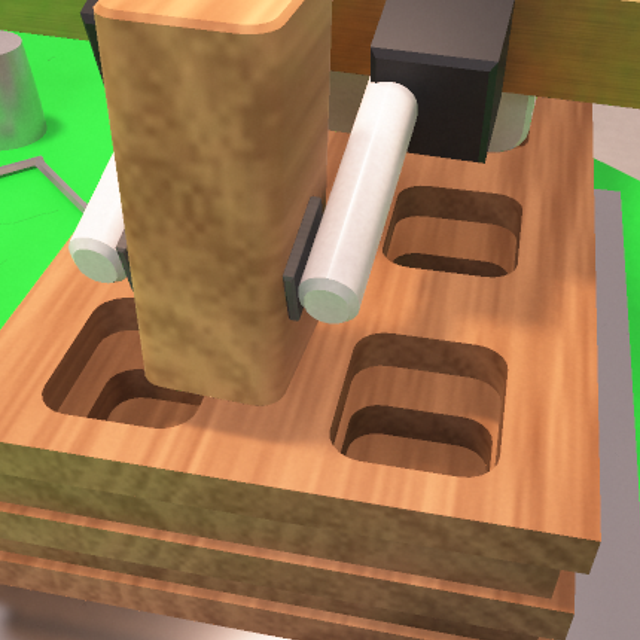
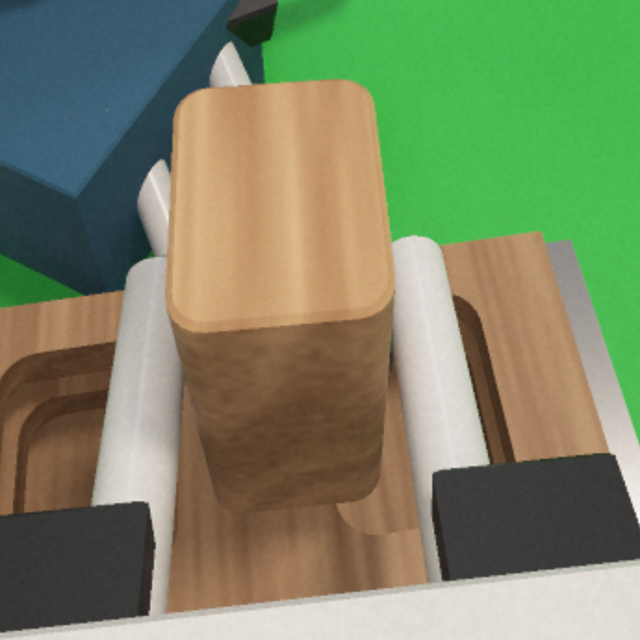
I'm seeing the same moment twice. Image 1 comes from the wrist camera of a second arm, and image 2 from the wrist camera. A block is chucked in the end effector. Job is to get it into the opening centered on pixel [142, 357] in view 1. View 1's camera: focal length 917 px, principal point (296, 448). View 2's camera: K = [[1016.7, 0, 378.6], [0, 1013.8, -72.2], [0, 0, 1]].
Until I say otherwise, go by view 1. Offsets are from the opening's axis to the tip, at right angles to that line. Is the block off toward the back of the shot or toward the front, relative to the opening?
Toward the front

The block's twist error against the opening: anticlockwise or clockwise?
The twist error is clockwise.

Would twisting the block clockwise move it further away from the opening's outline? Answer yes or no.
Yes

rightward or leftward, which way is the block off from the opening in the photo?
rightward

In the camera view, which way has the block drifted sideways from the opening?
To the right
